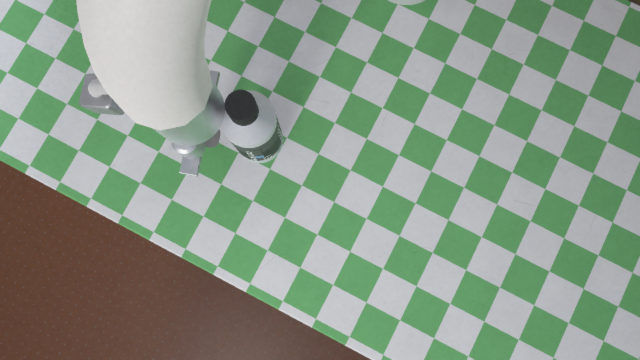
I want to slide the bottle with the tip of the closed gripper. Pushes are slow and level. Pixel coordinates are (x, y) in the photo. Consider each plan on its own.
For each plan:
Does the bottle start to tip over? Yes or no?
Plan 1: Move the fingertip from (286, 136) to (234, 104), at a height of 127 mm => Yes
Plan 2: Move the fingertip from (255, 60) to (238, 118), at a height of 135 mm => Yes
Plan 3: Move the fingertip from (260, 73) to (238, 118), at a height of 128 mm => Yes
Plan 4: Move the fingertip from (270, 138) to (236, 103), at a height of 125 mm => Yes
